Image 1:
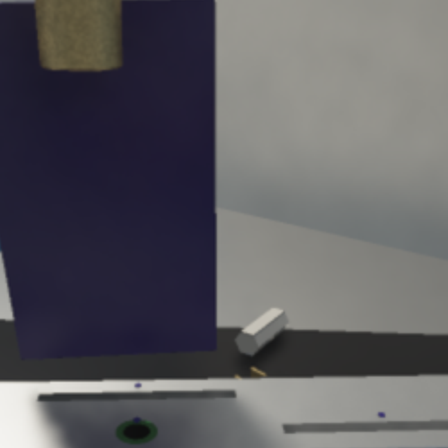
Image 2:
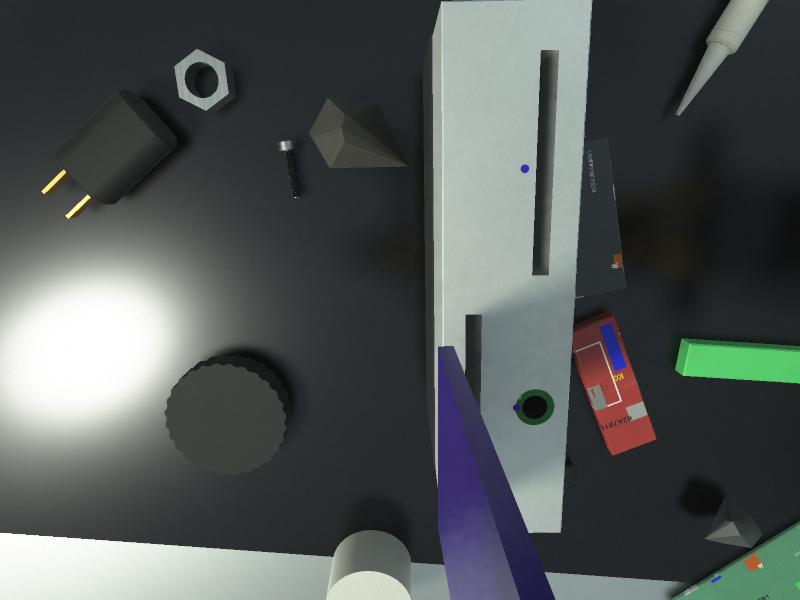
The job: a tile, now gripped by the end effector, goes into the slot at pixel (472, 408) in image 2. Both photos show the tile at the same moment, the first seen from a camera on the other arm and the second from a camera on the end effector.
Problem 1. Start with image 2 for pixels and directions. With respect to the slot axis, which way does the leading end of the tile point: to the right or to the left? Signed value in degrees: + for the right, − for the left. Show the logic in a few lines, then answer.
Leading end at (445, 441)
30 mm back along its center line: (464, 519)
If it were straight, that would be at (456, 514)
The difference has a component of 6.5 px to the right
At about 4.88 px/mm, that's 6.5 / 4.88 = 1.3 mm
Its tail end leans asin(1.3 / 30) = 2° that way, so its leading end points to the left
Answer: -2
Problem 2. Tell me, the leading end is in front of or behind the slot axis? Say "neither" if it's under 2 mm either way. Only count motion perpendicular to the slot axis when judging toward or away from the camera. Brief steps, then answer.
Image 2: leading end at (445, 441), slot at (472, 408)
Image 1: leading end at (119, 351), slot at (137, 395)
Let g be the gap along the axis, d the offset away from image 2's camera, and s the offset to the right in image 2
s ≈ -9.0 mm
In image 2 it looks 6.2 mm out along the axis: 0.45 g + 0.89 d + 0.06 s = 6.2
In image 1 it looks 12.0 mm out along the axis: 0.85 g - 0.09 d - 0.52 s = 12.0
Solving: g = 8.9 mm, d = 3.1 mm
Answer: Behind
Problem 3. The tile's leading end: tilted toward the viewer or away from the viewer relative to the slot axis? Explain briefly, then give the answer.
Leading end at (445, 441)
30 mm back along its center line: (464, 519)
If it were straight, that would be at (456, 514)
The difference has a component of 6.1 px away from the viewer
At about 4.25 px/mm, that's 6.1 / 4.25 = 1.4 mm
Its tail end leans asin(1.4 / 30) = 3° that way, so its leading end points toward the viewer
Answer: Toward
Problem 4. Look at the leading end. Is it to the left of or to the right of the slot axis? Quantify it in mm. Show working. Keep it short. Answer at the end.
Leading end at (445, 441), slot at (472, 408)
Gap along the axis ≈ 9.0 mm
Pushed straight in, it lands at (442, 425)
Its miss has a component of 32.9 px to the left
Scale that way ≈ 3.67 px/mm
Offset = 32.9 / 3.67 = 9.0 mm
Answer: 9.0 mm left
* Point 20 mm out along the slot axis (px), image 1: (135, 328)
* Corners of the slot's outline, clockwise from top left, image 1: (38, 393), (235, 389), (237, 397), (36, 401)
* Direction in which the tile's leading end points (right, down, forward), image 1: [0.02, 0.85, 0.53]
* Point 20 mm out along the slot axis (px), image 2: (483, 445)
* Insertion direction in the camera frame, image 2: [0.00, -0.25, 0.97]
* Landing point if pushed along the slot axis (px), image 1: (121, 380)
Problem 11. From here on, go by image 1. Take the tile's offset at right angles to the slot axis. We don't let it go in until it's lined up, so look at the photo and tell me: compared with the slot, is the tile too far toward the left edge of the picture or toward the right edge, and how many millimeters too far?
Toward the left edge, 4.4 mm
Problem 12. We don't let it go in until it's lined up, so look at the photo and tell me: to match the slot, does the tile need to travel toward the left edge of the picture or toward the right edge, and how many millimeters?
Toward the right edge, 4.4 mm
